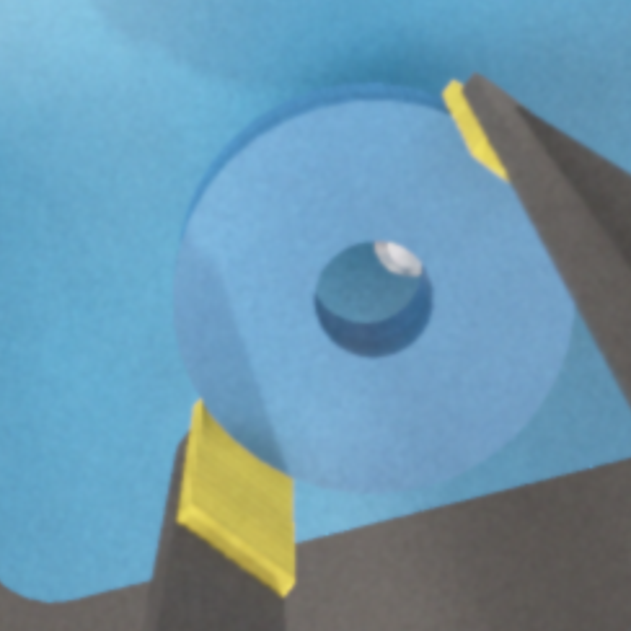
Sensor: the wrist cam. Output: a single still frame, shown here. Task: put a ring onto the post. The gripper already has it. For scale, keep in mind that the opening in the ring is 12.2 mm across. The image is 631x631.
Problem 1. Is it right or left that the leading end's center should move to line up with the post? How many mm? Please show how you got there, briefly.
Leading end at (365, 268), post at (411, 245)
Gap along the axis ≈ 0.9 mm
Pushed straight on, it lands at (365, 265)
Its miss has a component of 50.1 px left
Scale that way ≈ 9.16 px/mm
Offset = 50.1 / 9.16 = 5.5 mm
=> 5.5 mm right
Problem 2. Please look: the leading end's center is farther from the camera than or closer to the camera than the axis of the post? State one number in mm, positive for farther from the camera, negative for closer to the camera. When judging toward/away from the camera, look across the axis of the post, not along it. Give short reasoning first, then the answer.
Leading end at (365, 268), post at (411, 245)
Gap along the axis ≈ 0.9 mm
Pushed straight on, it lands at (365, 265)
Its miss has a component of 9.0 px farther from the camera
Scale that way ≈ 8.86 px/mm
Offset = 9.0 / 8.86 = 1.0 mm
=> 1.0
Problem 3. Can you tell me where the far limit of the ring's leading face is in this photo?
(408, 444)
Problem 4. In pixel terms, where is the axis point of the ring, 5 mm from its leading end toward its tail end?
(370, 284)
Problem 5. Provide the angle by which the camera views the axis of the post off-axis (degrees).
21
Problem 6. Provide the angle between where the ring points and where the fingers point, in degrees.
3
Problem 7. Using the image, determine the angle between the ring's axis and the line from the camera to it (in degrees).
20
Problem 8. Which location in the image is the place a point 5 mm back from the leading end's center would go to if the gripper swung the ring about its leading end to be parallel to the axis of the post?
(369, 286)
